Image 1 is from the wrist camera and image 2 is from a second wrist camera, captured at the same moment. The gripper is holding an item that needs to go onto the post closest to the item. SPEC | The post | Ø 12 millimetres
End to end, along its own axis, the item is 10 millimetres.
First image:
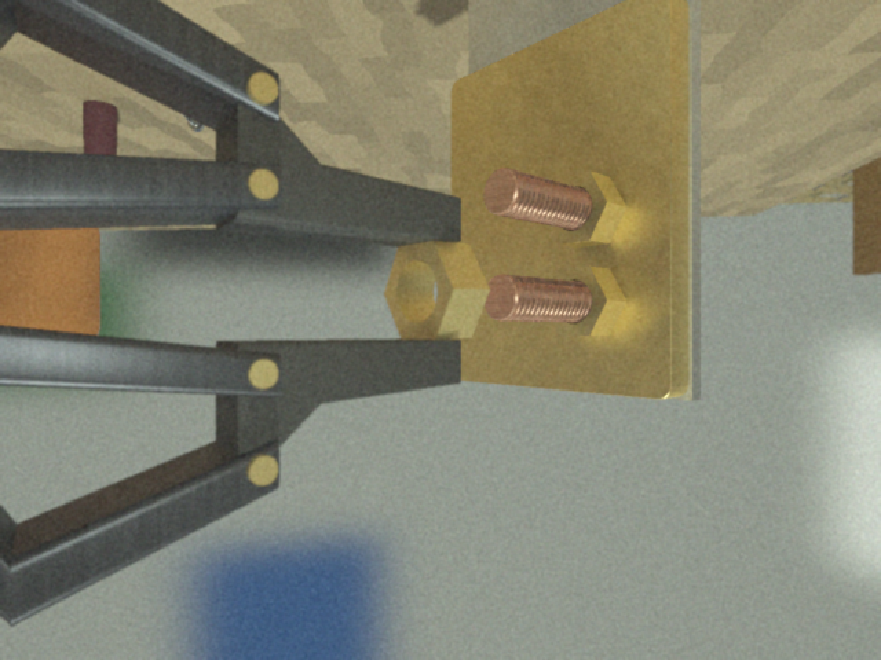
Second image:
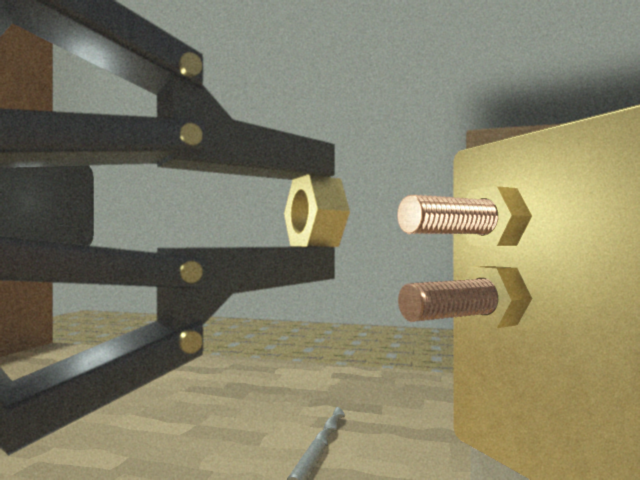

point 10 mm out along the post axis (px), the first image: [470, 296]
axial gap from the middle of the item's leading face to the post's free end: 22.5 mm
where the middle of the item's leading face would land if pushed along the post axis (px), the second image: [393, 215]

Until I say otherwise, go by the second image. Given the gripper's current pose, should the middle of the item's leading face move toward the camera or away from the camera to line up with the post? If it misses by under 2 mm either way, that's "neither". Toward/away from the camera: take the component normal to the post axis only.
toward

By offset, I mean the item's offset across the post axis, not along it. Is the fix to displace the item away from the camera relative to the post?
No
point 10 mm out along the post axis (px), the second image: [381, 213]

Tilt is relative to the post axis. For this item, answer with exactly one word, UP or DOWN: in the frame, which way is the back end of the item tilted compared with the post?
UP

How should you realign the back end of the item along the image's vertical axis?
Tilt it down
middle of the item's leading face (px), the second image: [331, 213]
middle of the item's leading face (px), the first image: [453, 292]
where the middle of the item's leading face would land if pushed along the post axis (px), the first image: [522, 296]
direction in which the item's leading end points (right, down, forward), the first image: [0.75, -0.04, 0.66]
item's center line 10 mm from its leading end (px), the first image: [417, 291]
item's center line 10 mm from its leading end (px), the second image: [300, 211]
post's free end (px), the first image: [499, 297]
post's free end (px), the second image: [409, 214]

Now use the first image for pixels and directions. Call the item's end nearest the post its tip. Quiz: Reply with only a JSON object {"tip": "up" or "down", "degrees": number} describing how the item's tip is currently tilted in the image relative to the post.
{"tip": "up", "degrees": 2}
